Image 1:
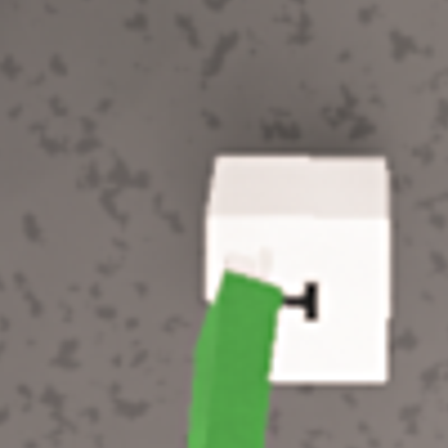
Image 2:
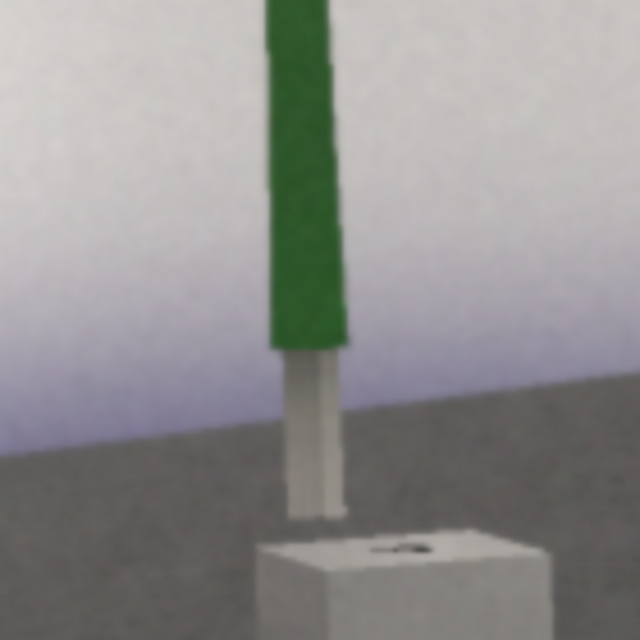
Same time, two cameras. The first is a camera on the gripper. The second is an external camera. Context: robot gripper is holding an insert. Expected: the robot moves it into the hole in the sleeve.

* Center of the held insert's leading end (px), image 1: (246, 261)
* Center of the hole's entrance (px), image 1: (298, 300)
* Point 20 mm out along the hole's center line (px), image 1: (291, 411)
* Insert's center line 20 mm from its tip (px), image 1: (234, 370)
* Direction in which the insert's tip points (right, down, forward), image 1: [-0.02, -0.47, 0.88]
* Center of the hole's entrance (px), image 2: (400, 549)
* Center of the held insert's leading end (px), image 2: (316, 515)
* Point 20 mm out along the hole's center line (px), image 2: (389, 230)
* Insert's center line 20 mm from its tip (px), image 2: (304, 198)
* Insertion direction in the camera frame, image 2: [0.03, 1.00, 0.08]
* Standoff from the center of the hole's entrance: 2.0 mm
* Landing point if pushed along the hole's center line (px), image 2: (317, 547)
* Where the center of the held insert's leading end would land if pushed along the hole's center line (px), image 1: (247, 251)
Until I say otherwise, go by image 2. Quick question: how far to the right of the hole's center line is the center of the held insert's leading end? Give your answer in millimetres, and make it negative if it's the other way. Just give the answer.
-5.3
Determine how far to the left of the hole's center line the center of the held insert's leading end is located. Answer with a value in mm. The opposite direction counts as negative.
5.3
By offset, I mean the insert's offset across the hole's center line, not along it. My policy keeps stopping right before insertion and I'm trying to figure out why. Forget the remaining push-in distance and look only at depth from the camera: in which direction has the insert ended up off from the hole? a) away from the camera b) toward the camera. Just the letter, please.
a
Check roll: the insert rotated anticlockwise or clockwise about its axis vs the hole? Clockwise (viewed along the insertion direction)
Clockwise
